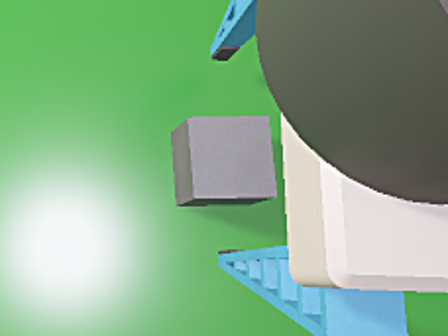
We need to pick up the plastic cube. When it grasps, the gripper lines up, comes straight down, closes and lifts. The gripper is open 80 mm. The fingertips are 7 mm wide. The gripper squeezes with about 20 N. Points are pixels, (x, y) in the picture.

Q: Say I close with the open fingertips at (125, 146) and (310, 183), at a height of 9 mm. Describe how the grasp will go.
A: It's held firmly, and lifts cleanly.
